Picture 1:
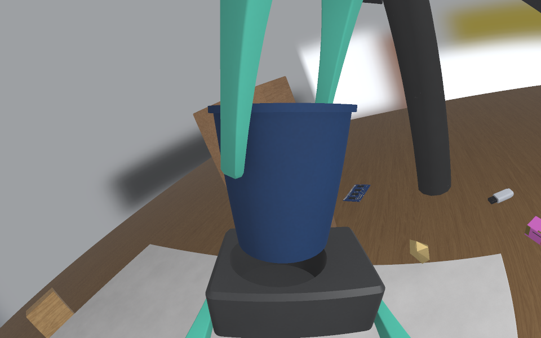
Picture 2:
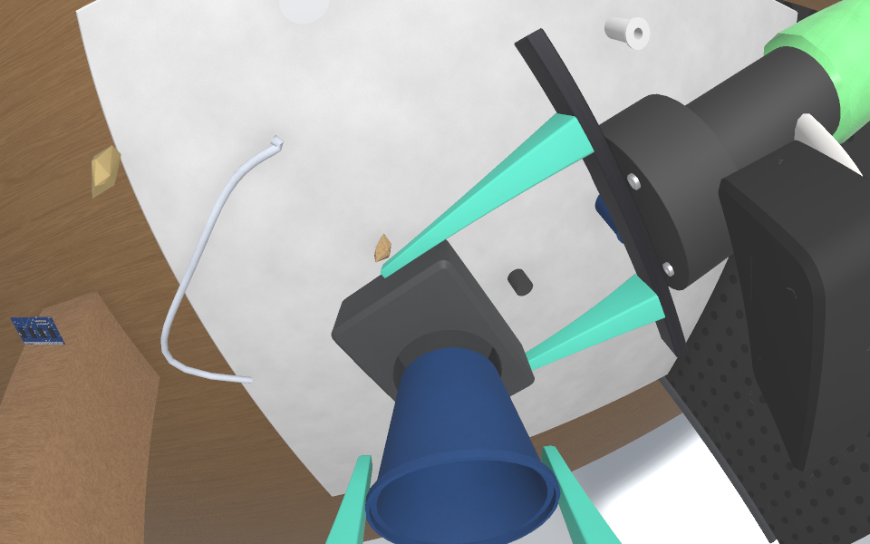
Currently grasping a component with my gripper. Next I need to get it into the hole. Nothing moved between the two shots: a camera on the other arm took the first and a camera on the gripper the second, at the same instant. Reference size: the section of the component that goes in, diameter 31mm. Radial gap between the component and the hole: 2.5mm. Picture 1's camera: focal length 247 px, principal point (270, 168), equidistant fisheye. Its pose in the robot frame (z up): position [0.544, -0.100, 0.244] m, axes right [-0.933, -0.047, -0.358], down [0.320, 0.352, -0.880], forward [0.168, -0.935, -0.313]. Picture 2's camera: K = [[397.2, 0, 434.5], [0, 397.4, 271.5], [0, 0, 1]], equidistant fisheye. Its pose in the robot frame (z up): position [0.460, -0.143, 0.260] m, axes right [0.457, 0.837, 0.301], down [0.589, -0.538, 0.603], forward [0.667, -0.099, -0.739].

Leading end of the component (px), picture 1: (282, 237)
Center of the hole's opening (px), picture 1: (278, 255)
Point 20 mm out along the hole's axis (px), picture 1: (278, 205)
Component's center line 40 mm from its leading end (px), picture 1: (282, 119)
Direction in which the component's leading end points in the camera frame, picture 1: [0.02, 0.97, 0.26]
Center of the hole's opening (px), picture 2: (447, 375)
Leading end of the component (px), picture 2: (449, 388)
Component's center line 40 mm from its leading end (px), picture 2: (462, 497)
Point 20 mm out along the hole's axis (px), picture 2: (452, 418)
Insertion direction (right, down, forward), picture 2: [-0.04, -0.42, 0.91]
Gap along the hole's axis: 8.4 mm
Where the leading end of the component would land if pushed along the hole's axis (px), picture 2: (448, 371)
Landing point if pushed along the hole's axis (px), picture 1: (282, 256)
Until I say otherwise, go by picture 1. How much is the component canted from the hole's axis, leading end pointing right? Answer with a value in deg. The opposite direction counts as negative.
0.4
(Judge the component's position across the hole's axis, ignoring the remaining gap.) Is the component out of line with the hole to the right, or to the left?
right
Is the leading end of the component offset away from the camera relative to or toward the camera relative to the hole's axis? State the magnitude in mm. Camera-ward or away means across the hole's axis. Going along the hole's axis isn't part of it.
Toward, 1.1 mm
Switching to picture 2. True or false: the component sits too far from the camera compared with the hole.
False
